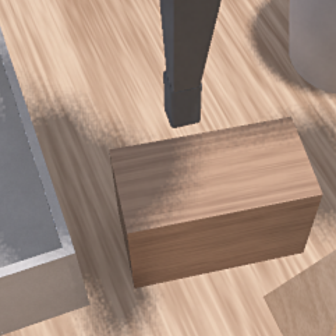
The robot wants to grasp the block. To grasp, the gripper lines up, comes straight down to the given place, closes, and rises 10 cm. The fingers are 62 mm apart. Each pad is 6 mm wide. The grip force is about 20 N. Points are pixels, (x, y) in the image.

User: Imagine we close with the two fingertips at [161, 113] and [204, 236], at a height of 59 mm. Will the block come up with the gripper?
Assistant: No.
